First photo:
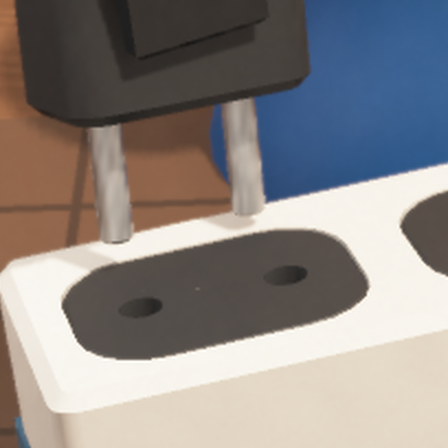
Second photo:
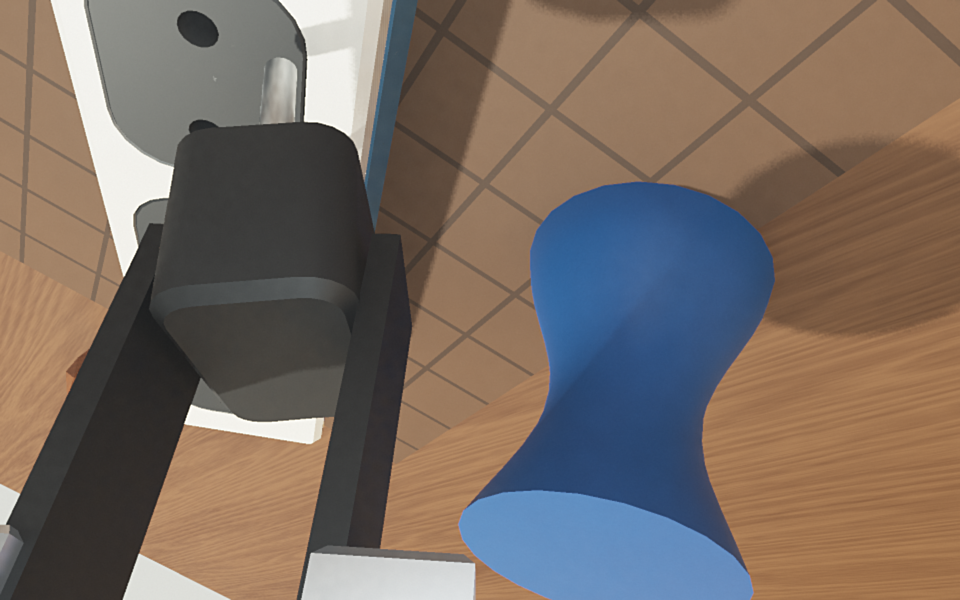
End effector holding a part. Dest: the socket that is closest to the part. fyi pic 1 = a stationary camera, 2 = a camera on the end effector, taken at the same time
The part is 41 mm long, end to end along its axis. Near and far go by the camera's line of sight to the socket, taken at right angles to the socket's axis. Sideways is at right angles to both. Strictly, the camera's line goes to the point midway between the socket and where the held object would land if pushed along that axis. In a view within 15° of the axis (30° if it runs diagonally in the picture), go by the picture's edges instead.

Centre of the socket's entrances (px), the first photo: [213, 291]
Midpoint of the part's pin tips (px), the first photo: [183, 227]
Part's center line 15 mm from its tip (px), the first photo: [171, 114]
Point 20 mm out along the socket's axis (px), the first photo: [192, 146]
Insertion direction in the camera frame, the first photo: [0.15, 0.86, 0.49]
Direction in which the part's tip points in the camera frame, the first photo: [0.11, 0.94, 0.32]
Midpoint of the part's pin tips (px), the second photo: [296, 118]
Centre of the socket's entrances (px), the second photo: [202, 85]
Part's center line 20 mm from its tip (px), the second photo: [290, 225]
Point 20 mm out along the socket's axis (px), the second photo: [157, 177]
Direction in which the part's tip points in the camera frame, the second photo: [-0.09, -0.85, 0.52]
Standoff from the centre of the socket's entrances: 0.0030 m
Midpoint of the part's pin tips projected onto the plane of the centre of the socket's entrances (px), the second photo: [300, 106]
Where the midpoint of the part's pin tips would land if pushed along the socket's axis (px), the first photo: [186, 248]
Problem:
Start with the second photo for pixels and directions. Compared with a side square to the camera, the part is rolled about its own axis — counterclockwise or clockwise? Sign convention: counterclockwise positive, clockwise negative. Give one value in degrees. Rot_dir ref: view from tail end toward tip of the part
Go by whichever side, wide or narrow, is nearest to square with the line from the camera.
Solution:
14
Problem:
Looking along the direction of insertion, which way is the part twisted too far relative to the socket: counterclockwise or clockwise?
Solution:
counterclockwise
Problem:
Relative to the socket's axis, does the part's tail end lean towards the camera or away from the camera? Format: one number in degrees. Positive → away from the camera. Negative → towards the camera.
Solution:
1
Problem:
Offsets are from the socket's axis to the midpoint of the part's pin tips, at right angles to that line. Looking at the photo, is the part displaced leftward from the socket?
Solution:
No
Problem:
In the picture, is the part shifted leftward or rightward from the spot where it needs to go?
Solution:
It's shifted rightward.
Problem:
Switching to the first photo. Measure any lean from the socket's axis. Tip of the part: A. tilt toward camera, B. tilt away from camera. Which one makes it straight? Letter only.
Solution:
B
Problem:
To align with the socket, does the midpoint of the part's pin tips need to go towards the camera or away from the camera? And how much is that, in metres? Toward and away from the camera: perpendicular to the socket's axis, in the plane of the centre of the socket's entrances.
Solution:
0.0143 m towards
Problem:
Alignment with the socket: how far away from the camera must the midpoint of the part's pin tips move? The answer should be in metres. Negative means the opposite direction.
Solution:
-0.0143
